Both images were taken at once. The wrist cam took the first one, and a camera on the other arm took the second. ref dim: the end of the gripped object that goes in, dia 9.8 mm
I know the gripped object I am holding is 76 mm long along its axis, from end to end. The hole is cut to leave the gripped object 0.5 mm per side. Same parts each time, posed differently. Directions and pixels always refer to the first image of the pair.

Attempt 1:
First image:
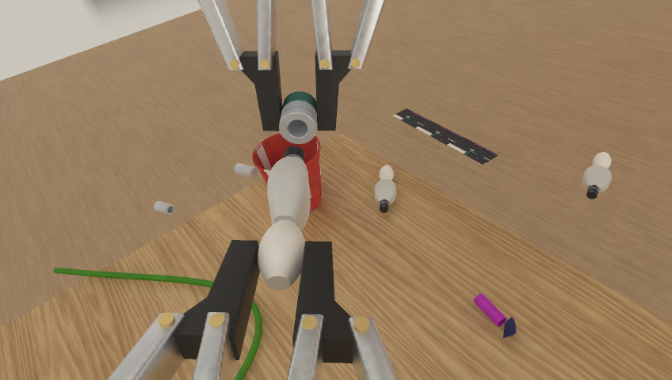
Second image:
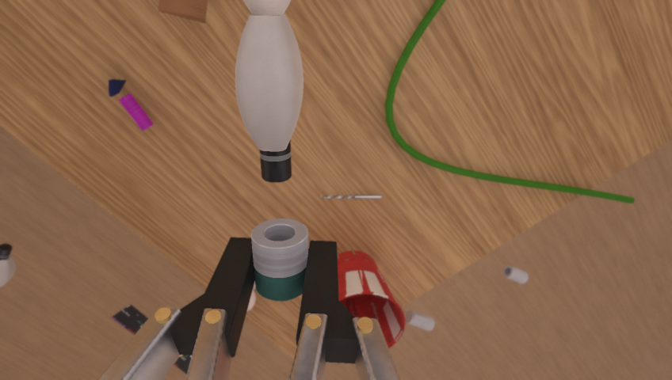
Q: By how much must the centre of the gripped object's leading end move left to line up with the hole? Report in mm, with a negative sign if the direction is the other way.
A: 0.0
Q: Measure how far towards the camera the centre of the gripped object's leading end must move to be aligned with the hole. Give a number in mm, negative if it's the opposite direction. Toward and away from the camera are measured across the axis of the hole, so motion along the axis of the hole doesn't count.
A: -0.1
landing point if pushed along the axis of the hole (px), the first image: (297, 128)

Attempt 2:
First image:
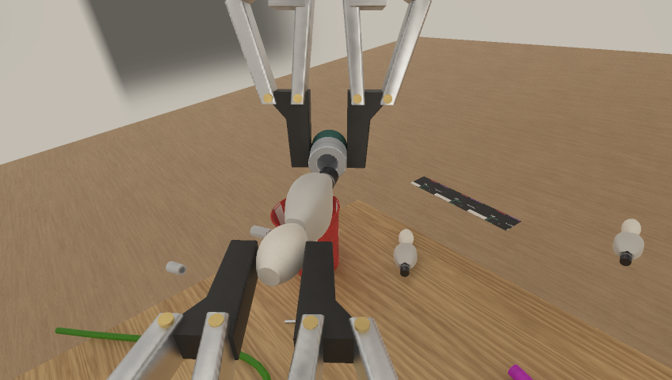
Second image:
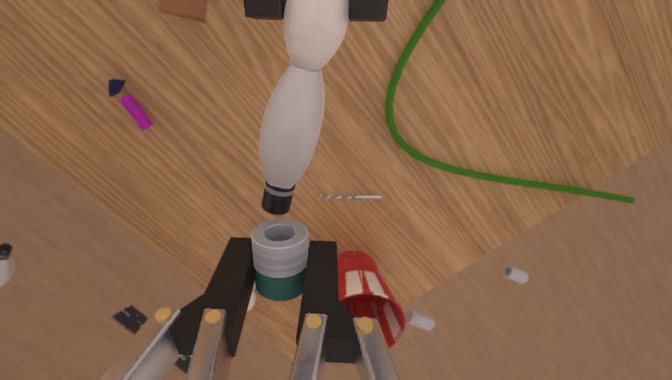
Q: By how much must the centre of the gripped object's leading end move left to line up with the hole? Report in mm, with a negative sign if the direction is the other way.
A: +1.5
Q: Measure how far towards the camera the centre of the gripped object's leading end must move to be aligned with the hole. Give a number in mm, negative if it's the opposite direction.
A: +1.3
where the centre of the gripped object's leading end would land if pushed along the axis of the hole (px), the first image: (330, 166)

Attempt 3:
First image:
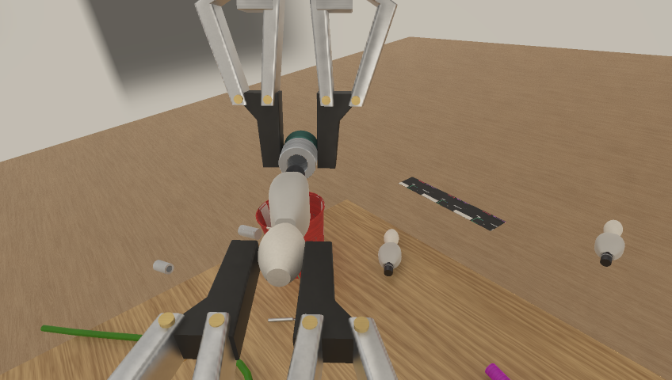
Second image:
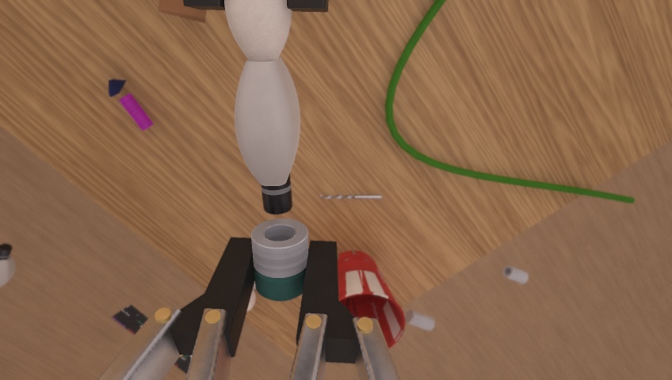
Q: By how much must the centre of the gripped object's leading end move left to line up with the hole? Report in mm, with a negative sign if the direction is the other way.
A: +0.1
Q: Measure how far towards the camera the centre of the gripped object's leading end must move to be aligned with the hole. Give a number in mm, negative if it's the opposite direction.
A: 0.0
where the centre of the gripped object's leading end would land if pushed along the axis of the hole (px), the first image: (297, 164)
